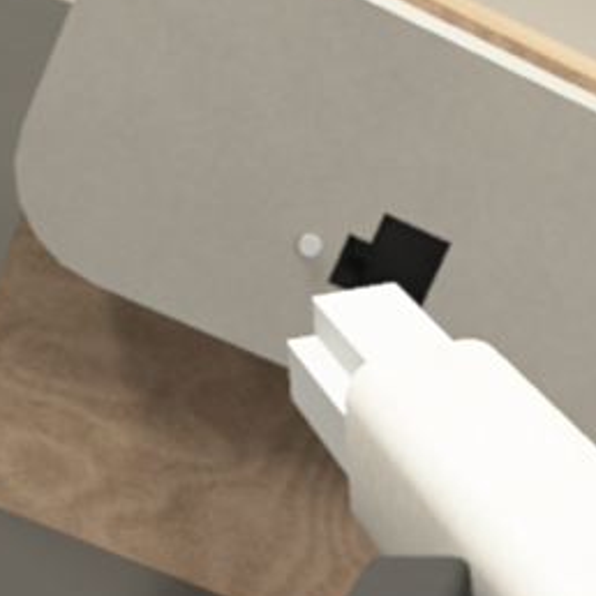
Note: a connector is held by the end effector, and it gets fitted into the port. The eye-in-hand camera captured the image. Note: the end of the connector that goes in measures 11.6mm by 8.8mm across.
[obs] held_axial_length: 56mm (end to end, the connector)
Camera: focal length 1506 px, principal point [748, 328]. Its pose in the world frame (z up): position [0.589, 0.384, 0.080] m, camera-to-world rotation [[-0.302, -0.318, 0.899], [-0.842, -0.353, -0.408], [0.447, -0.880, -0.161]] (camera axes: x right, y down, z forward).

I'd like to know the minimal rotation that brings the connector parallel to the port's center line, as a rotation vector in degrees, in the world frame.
[0, -2, -28]

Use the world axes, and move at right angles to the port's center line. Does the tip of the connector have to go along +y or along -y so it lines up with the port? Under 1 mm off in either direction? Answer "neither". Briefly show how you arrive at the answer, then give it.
Move right ≈ -0.1 mm, along [-0.20, -0.87, 0.45]
Move down in the image ≈ -0.7 mm, along [-0.10, -0.44, -0.89]
y: -0.1 × -0.87 + -0.7 × -0.44 = 0.4 mm
So: neither

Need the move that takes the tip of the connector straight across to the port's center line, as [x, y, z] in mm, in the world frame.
[0.1, 0.4, 0.6]

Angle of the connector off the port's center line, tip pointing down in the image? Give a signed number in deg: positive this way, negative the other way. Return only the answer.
-11

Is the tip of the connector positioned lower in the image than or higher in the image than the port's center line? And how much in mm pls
0.7 mm lower

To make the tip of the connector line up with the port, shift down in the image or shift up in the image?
Up

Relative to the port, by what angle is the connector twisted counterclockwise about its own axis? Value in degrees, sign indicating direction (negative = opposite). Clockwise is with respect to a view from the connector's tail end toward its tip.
27

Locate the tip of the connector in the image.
[357, 356]

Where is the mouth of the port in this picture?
[393, 282]

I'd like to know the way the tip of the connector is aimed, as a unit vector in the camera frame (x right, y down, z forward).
[-0.53, -0.37, 0.76]

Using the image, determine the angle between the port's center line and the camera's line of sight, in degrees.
14

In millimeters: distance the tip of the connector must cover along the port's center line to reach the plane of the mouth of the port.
Can't tell exactly from nearly end-on: about 20 to 36 mm. A side view would help.

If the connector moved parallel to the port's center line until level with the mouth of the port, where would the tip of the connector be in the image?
[395, 289]
